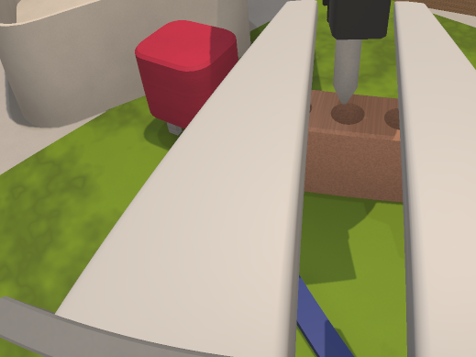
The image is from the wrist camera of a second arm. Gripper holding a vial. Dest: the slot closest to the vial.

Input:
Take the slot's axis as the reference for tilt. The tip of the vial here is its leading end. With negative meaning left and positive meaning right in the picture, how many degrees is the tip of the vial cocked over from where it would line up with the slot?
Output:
-2°
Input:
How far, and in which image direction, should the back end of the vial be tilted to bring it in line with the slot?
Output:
2° to the left
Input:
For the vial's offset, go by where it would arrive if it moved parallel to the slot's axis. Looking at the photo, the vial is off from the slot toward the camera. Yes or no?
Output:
No
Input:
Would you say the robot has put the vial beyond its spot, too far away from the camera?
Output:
Yes
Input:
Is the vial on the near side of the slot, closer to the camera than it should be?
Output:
No
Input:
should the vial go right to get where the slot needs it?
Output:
yes
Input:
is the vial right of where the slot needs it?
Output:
no
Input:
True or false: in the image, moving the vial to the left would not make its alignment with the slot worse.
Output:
False
